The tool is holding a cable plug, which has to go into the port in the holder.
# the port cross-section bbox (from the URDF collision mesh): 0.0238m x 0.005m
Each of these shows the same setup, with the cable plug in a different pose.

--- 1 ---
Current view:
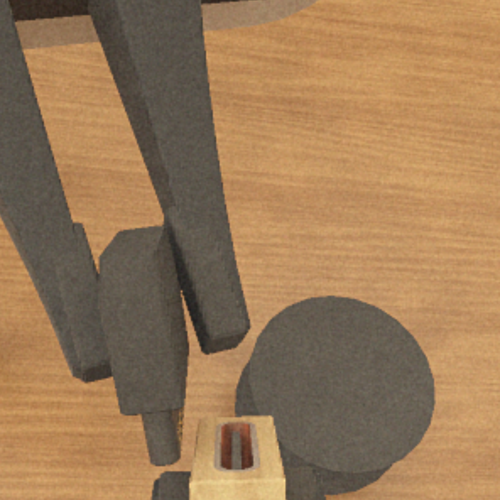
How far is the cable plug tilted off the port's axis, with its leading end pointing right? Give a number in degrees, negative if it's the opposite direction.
5

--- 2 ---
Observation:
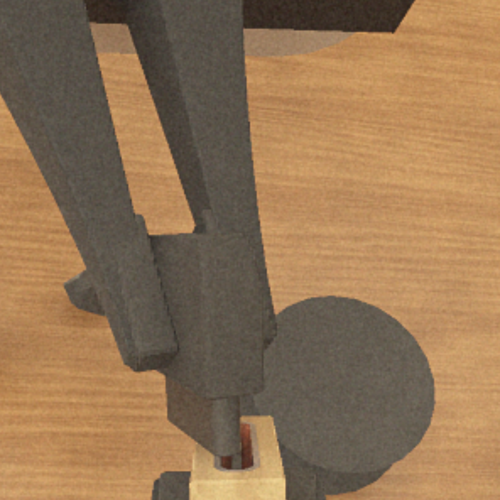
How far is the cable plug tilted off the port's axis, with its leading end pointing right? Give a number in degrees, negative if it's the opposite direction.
0
